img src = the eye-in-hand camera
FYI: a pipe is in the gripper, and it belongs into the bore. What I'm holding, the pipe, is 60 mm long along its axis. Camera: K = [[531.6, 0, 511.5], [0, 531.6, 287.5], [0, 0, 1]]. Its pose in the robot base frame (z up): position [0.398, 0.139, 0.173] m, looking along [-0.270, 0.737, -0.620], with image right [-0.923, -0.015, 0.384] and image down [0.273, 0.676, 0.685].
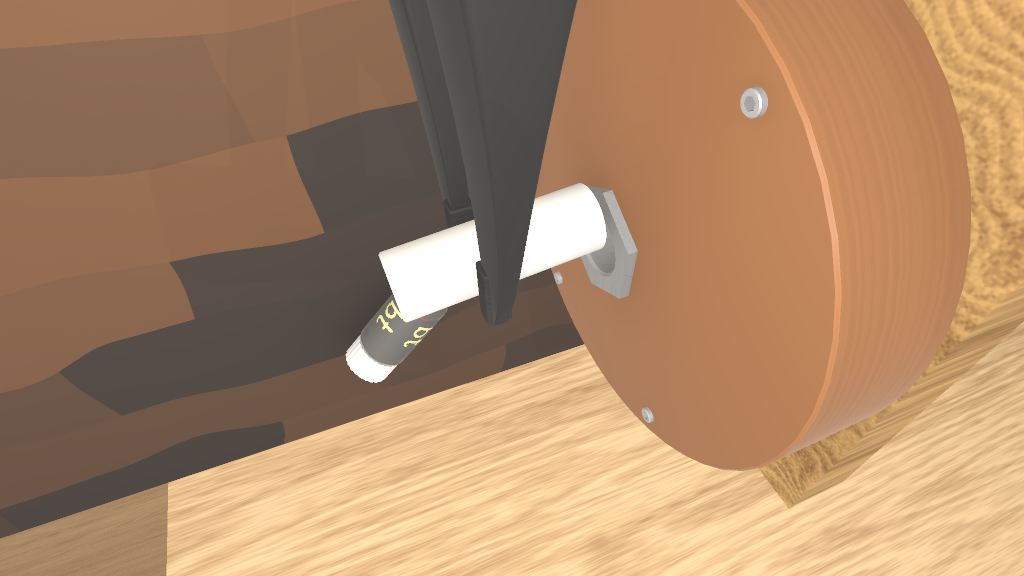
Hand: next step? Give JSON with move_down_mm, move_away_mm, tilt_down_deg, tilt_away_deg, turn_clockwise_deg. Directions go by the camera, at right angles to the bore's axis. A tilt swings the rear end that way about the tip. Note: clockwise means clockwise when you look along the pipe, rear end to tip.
{"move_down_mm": 7.9, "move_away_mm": 4.9, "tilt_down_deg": -3, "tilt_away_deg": -2, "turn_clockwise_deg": 0}
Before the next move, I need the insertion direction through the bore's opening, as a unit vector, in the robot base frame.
[-1.00, -0.05, 0.00]
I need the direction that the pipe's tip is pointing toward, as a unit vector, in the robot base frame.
[-1.00, -0.10, -0.02]
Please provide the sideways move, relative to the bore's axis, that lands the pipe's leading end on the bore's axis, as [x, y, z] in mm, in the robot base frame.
[-0.4, 9.0, 2.4]
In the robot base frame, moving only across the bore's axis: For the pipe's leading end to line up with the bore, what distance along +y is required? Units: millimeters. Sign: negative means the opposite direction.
9
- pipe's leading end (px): (588, 216)
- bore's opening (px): (596, 241)
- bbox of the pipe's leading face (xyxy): [572, 183, 606, 249]
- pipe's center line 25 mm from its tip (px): (510, 244)
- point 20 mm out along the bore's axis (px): (536, 261)
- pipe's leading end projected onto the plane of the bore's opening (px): (595, 214)
